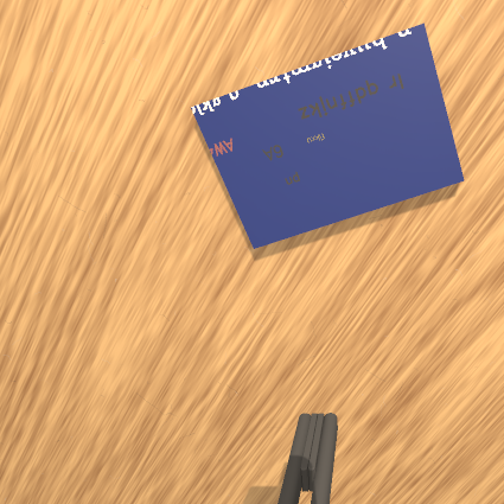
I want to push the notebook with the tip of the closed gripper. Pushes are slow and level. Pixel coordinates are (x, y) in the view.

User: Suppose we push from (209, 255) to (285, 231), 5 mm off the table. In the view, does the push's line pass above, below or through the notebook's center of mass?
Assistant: Below it

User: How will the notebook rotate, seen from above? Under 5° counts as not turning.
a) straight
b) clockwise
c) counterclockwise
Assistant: c
